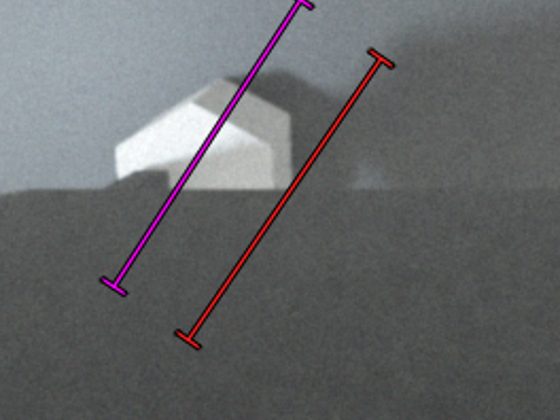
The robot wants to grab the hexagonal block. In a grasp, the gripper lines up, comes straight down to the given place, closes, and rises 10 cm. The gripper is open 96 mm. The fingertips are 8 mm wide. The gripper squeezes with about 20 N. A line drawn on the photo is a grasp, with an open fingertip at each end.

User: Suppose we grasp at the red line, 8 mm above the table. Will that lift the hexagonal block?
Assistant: No.
